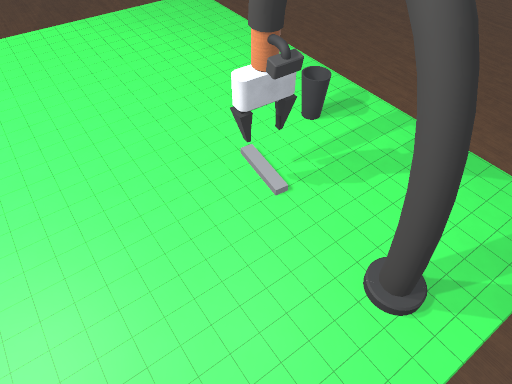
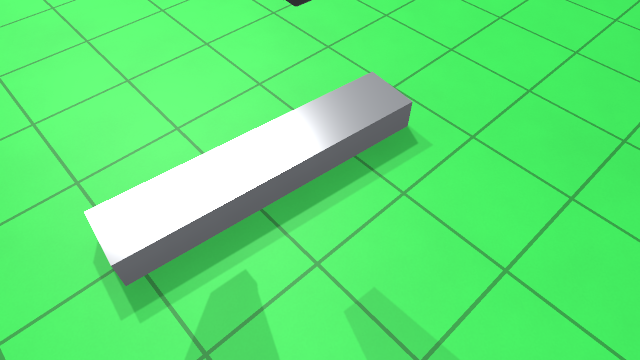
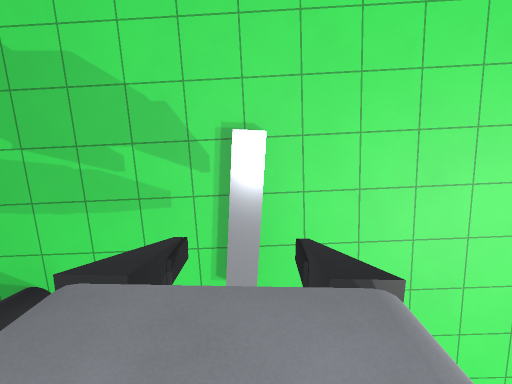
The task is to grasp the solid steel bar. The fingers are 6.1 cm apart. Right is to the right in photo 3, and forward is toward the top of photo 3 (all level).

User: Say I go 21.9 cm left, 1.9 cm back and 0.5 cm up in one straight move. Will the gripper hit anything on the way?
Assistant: No
